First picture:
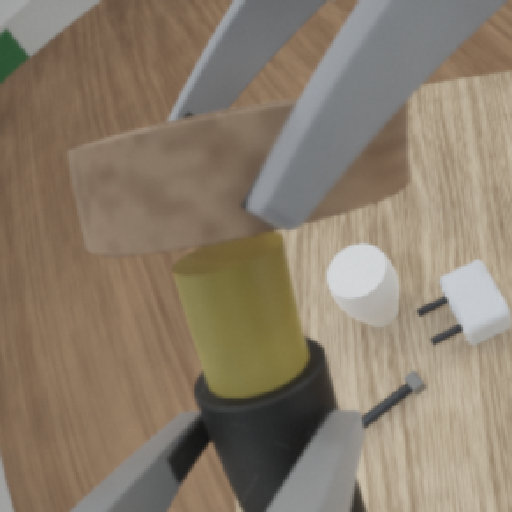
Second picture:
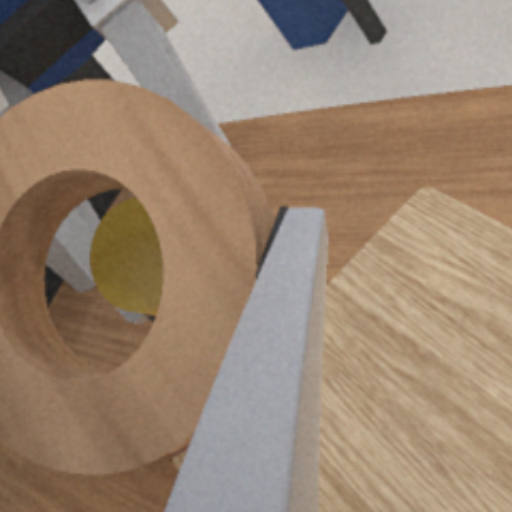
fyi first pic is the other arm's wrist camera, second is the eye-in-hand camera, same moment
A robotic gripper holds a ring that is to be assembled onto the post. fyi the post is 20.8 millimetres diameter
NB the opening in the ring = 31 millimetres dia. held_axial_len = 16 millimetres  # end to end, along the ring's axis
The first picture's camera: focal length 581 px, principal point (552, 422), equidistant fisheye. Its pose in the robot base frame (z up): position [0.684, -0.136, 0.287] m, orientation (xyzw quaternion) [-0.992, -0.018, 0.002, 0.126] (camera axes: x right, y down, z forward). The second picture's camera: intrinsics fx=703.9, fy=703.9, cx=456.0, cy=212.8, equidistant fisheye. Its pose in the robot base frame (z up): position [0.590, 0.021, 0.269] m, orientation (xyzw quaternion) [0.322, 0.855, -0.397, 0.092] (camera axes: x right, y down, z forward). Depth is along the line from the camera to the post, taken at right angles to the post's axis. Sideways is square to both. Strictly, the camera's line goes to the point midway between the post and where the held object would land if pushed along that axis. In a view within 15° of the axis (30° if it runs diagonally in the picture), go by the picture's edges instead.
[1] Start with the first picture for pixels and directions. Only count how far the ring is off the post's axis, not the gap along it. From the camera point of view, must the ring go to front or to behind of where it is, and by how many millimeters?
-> To front, 2 mm
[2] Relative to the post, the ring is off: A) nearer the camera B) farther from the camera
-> B
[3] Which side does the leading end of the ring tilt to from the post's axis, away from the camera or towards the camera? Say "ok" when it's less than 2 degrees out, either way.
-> ok
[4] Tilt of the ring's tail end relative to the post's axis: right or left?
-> right
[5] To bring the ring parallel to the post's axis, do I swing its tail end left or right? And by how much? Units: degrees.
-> left, 3 degrees
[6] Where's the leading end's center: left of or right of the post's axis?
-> right
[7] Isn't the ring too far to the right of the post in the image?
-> Yes
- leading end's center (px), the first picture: (246, 200)
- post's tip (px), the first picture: (227, 251)
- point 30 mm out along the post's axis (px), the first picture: (197, 83)
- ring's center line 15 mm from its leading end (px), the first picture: (237, 116)
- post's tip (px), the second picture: (138, 253)
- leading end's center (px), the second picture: (119, 280)
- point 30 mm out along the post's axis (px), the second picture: (50, 223)
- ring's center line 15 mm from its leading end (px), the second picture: (74, 274)
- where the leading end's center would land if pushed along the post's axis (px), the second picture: (138, 284)
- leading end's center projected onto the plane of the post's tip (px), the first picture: (254, 241)
